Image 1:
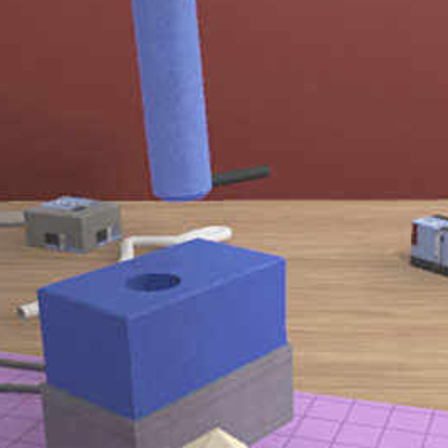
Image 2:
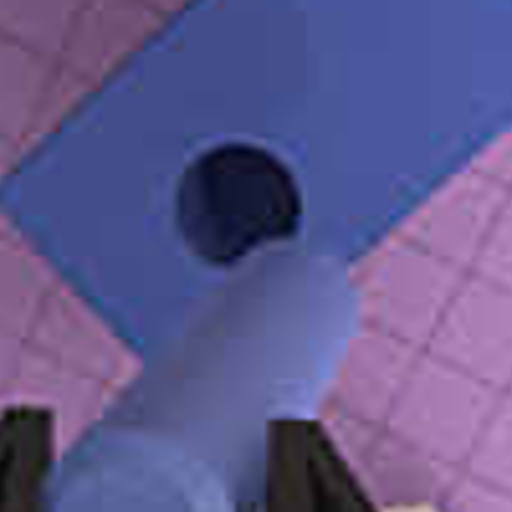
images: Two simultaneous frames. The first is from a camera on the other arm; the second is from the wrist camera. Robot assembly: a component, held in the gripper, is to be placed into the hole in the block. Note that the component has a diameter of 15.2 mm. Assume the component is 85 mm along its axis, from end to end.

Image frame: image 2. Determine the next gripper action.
Tilt the component's tail end 3° right, pivoting on its tip. Shift the component 9 mm left and 6 mm toward the top of the picture. Then push it straight in.
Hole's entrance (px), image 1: (153, 282)
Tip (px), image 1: (183, 197)
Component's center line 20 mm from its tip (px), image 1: (175, 120)
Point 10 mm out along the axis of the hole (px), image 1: (151, 247)
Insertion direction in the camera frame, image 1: [0.00, 0.95, 0.32]
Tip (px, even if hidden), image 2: (293, 303)
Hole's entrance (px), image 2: (236, 207)
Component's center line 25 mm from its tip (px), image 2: (258, 353)
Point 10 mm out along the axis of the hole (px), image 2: (226, 221)
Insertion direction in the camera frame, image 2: [0.18, -0.28, 0.94]
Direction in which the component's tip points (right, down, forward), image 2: [0.22, -0.27, 0.94]
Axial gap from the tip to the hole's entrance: 25 mm
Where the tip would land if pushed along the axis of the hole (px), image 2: (312, 260)
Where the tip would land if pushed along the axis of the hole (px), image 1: (187, 287)
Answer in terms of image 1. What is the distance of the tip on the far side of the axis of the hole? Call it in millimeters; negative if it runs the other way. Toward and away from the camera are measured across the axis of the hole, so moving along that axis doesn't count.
-6
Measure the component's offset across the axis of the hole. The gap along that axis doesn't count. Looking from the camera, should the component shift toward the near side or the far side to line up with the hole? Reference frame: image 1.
Far side
